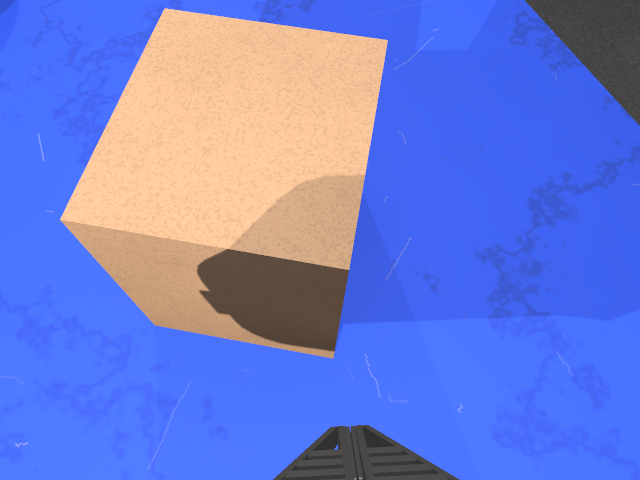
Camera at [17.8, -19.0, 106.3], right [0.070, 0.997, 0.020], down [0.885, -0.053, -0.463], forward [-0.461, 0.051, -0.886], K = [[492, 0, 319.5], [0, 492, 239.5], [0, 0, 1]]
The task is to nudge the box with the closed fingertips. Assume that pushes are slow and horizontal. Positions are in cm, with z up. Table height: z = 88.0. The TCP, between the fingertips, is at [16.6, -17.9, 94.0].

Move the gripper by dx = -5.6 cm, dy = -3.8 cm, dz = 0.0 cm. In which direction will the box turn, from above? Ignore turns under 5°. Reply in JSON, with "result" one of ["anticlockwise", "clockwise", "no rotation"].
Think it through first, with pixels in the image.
The push goes from [349, 434] to [195, 233].
In the image, it goes mostly up.
The center of mass is at [257, 200]. Projected to the push's height, it's at [250, 165].
The push's line passes left of the center of mass.
Pushing up, left of the center of mass, turns it clockwise.
Answer: {"result": "clockwise"}

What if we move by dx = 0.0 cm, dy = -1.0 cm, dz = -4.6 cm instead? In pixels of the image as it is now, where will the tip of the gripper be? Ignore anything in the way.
[308, 453]

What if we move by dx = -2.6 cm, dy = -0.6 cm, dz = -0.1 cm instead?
[315, 329]
